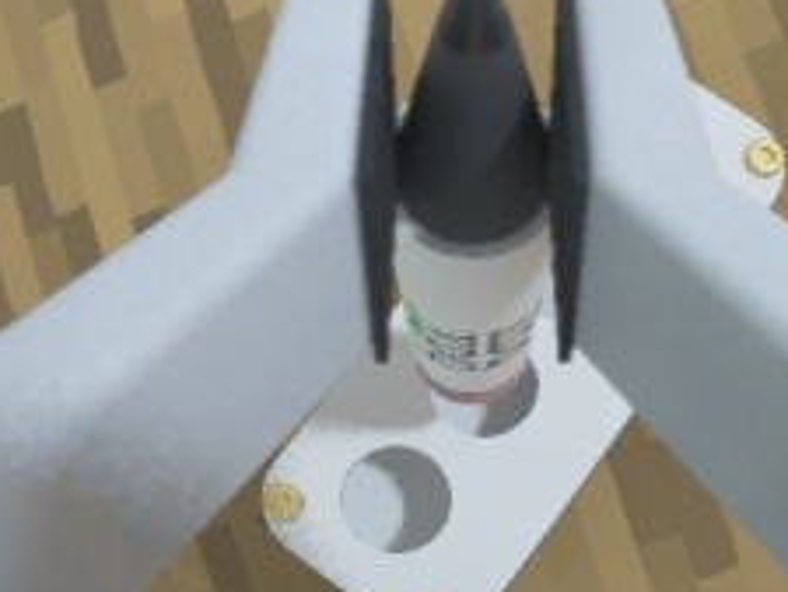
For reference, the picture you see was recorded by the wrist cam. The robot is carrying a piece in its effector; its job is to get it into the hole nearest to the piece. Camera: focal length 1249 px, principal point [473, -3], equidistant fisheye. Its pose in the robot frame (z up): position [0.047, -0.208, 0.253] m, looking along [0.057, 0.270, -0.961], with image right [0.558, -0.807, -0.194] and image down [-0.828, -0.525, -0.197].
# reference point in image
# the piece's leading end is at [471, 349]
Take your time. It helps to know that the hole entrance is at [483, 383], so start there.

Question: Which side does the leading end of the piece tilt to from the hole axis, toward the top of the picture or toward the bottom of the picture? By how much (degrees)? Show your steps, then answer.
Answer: Leading end at [471, 349]
50 mm back along its center line: [472, 256]
If it were straight, that would be at [470, 261]
The difference has a component of 5.1 px toward the top of the picture
At about 8.76 px/mm, that's 5.1 / 8.76 = 0.6 mm
Its tail end leans asin(0.6 / 50) = 1° that way, so its leading end points toward the bottom of the picture
So: 1° down
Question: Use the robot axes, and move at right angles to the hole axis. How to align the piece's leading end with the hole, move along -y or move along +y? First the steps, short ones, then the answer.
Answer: Move right ≈ 2.1 mm, along [0.56, -0.81, -0.19]
Move toward the bottom of the picture ≈ 0.9 mm, along [-0.76, -0.59, 0.27]
y: 2.1 × -0.81 + 0.9 × -0.59 = -2.2 mm
So: -y
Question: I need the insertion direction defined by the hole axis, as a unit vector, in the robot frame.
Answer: [-0.33, 0.00, -0.94]
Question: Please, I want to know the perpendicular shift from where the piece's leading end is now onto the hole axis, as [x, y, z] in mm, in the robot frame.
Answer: [0.5, -2.2, -0.2]
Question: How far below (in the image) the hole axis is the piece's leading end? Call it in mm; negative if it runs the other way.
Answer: -0.9
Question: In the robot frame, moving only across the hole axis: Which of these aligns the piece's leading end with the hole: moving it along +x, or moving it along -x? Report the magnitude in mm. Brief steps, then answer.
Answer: Move right ≈ 2.1 mm, along [0.56, -0.81, -0.19]
Move toward the bottom of the picture ≈ 0.9 mm, along [-0.76, -0.59, 0.27]
x: 2.1 × 0.56 + 0.9 × -0.76 = 0.5 mm
So: 0.5 mm +x
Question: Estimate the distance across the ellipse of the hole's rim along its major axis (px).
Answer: 110
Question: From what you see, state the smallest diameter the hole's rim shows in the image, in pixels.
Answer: 106
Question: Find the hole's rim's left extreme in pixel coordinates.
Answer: [429, 383]
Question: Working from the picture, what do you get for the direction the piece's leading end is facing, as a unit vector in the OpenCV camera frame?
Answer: [0.00, 0.47, 0.88]
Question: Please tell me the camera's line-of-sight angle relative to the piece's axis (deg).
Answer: 12
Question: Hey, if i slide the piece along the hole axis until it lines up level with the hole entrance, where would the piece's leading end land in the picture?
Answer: [471, 378]
